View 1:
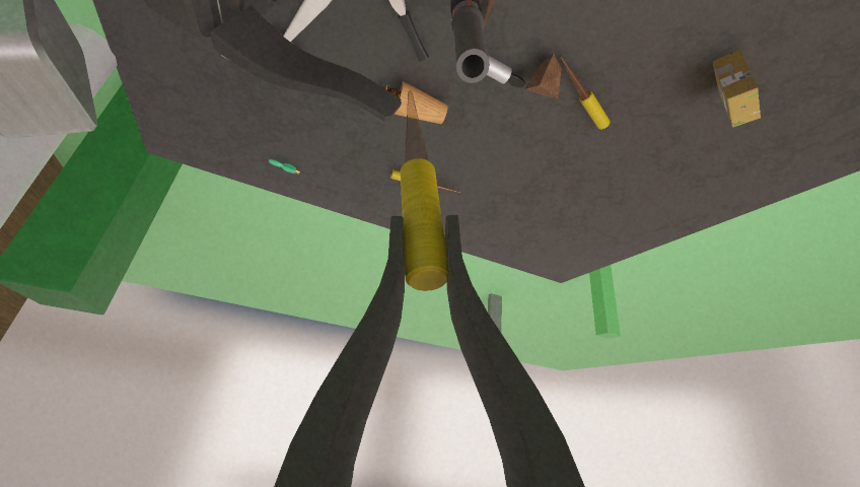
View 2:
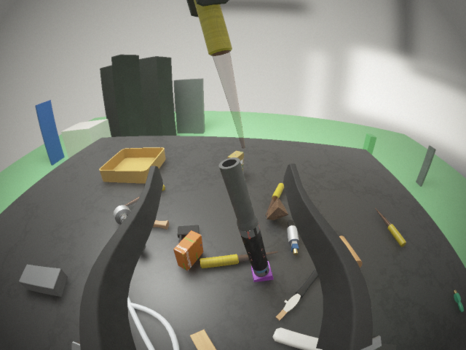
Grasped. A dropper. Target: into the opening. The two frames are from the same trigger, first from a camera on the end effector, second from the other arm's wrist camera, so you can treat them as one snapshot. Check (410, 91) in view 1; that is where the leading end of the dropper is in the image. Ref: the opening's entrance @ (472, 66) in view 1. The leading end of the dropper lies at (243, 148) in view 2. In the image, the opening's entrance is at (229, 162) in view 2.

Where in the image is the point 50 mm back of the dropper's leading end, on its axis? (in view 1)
(416, 163)
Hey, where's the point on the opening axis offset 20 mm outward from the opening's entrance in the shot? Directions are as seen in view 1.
(475, 84)
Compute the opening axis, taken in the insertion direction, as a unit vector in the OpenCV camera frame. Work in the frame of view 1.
[0.03, -0.74, 0.67]
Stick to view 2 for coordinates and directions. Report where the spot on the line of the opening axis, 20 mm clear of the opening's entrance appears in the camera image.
(221, 138)
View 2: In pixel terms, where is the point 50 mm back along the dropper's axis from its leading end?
(222, 60)
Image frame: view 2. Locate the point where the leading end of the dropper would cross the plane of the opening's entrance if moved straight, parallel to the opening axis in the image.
(251, 177)
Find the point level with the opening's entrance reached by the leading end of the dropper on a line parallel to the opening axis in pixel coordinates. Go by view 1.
(412, 73)
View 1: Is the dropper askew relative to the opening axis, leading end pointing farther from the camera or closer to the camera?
Closer
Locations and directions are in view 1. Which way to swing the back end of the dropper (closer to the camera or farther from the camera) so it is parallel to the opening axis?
Closer
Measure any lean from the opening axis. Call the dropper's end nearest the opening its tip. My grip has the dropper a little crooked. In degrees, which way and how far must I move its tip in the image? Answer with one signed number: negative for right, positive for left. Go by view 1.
-6°
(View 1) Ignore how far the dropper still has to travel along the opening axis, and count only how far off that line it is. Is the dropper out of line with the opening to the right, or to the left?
left
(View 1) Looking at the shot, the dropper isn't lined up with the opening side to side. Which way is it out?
Left
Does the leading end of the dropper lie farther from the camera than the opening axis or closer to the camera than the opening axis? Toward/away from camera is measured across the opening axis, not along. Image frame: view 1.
Farther
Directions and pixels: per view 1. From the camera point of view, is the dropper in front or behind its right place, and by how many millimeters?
Behind, 3.2 mm
